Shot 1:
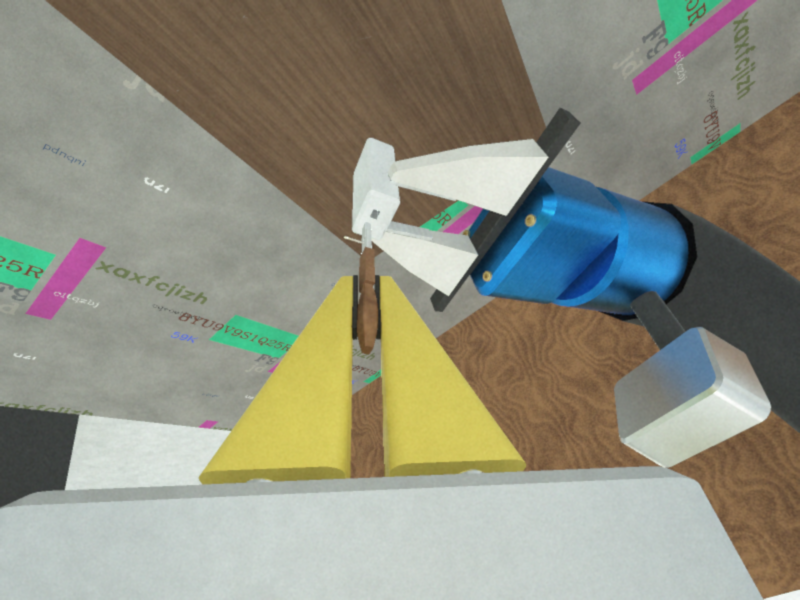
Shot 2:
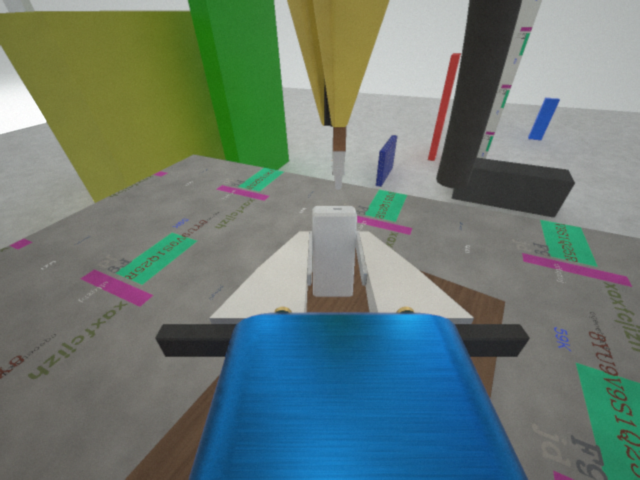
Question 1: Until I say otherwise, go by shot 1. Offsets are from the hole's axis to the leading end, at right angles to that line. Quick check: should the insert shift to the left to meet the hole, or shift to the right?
It should shift to the right.

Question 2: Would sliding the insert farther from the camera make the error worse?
No
